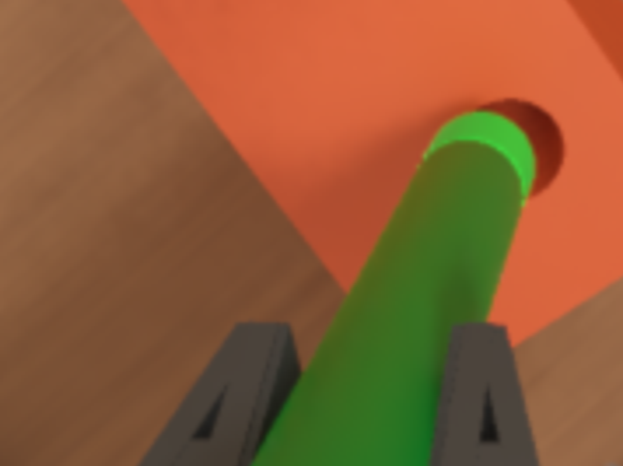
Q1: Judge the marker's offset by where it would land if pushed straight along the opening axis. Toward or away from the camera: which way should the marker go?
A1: Away from the camera
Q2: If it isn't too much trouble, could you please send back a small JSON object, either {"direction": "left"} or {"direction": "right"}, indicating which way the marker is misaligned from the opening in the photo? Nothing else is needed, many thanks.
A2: {"direction": "left"}
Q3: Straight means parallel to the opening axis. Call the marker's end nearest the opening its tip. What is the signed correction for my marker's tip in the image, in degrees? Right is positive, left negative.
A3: -7°
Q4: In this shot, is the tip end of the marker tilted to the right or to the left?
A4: It's tilted to the right.
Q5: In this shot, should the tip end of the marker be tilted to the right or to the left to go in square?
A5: It should be tilted to the left.
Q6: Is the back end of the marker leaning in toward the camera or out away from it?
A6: toward
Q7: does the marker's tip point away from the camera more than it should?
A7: yes
